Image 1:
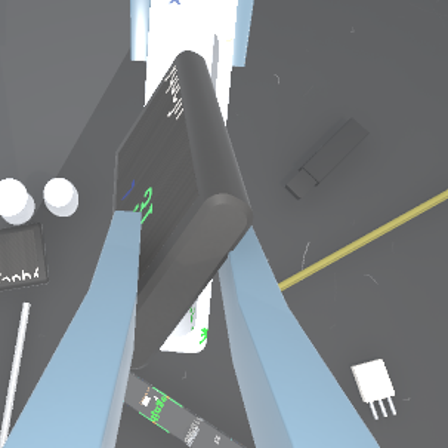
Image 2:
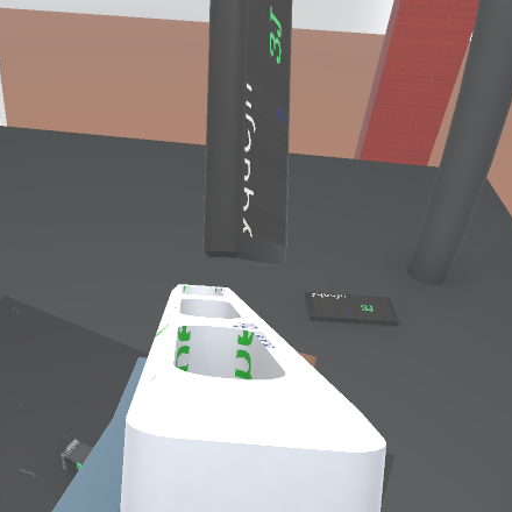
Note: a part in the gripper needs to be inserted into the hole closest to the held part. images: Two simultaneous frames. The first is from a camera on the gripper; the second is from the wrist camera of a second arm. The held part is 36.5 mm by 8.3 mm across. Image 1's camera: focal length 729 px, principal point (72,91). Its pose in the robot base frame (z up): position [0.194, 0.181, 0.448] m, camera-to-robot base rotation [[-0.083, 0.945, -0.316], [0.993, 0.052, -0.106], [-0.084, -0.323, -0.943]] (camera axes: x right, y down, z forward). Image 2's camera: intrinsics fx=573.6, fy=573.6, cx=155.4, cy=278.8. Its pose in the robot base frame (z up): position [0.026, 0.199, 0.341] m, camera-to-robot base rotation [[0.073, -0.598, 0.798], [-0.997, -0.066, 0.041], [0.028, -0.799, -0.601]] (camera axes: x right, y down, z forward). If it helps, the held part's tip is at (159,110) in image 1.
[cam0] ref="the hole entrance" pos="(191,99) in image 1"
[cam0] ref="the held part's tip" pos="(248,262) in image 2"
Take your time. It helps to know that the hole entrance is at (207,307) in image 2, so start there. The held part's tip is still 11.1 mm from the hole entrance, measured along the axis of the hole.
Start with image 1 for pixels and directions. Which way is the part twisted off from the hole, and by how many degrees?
Clockwise, 27°
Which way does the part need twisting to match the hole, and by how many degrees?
Counterclockwise, 27°
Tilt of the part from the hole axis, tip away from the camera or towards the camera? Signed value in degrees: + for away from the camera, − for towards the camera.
-5
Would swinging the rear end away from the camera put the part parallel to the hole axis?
No
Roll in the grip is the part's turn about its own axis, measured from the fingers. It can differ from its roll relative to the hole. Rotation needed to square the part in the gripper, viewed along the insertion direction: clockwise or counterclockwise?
Counterclockwise
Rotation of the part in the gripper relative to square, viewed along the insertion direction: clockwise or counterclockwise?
Clockwise
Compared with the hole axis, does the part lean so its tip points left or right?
Left
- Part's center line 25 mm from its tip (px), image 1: (163,149)
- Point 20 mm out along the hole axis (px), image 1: (194,121)
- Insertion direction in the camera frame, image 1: [0.12, -0.26, 0.96]
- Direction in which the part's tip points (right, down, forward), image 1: [0.08, -0.33, 0.94]
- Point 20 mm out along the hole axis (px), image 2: (213,221)
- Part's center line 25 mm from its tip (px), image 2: (250,155)
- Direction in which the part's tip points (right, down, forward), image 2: [-0.03, 1.00, -0.02]
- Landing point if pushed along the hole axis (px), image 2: (244,309)
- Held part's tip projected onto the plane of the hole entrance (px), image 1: (159,99)
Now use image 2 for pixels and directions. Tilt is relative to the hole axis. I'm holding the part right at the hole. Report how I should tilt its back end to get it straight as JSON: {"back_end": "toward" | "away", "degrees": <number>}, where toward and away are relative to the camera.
{"back_end": "toward", "degrees": 4}
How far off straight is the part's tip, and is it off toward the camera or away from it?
4°, toward the camera
